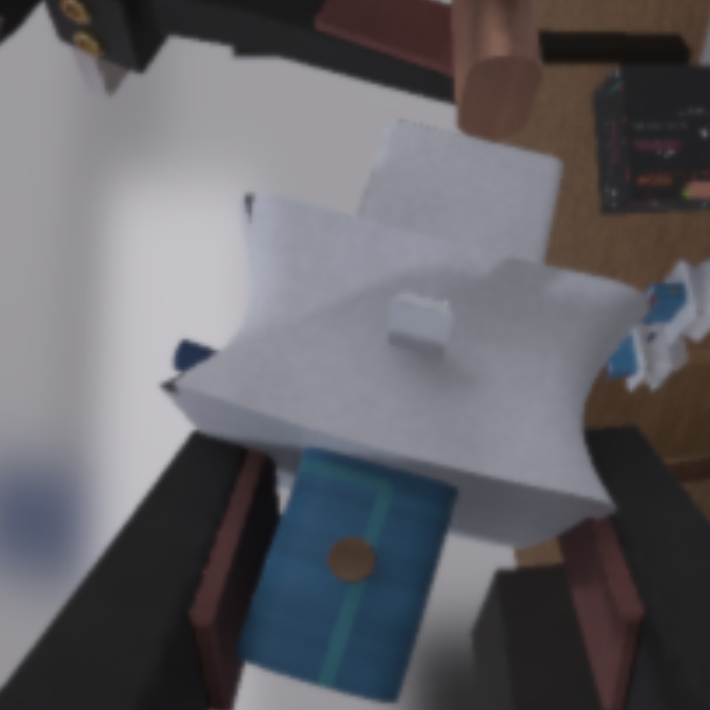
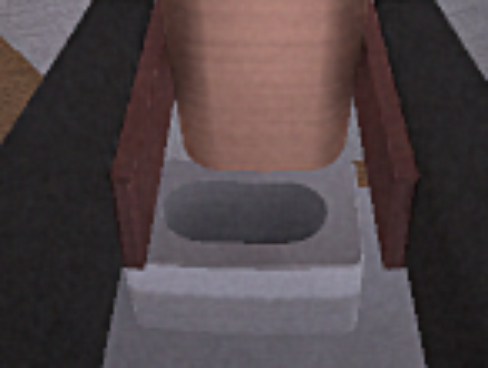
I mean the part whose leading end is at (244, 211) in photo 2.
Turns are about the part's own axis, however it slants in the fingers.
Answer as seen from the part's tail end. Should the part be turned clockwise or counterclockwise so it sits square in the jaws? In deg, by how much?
3 degrees counterclockwise

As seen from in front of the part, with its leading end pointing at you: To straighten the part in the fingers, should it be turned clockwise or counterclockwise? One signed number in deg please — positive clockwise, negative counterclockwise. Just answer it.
+3

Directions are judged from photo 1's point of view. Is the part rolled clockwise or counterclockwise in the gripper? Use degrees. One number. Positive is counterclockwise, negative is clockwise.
-3

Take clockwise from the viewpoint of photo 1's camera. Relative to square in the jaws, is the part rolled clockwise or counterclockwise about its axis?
clockwise
